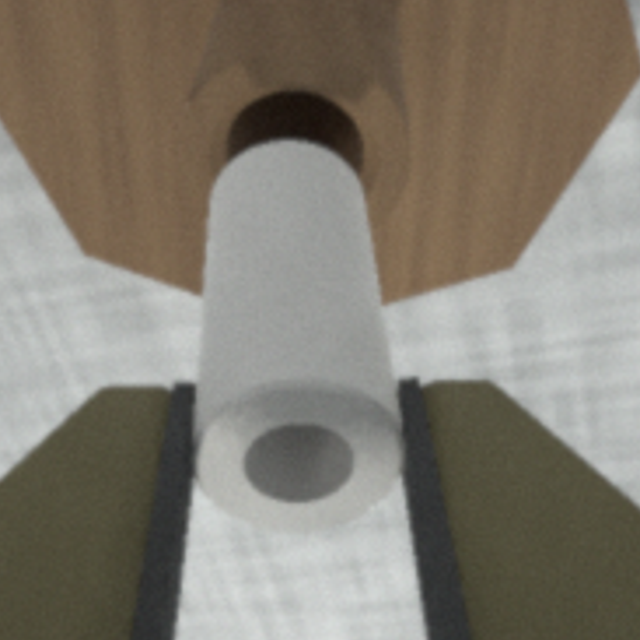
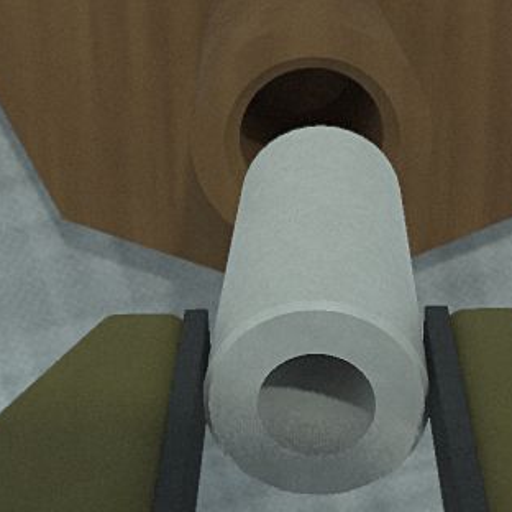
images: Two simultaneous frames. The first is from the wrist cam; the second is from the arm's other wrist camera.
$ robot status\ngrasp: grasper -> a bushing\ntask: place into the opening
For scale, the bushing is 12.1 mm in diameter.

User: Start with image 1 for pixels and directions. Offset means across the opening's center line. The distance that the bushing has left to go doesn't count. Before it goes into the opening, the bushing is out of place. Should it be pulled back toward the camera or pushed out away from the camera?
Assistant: Pushed out
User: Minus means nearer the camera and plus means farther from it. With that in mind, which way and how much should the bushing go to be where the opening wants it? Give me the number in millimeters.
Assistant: +1 mm
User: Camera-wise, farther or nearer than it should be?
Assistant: Nearer
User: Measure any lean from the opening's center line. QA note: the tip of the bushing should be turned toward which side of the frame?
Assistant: Right
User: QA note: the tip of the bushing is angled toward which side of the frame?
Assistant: Left
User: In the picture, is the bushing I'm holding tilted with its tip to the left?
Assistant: Yes
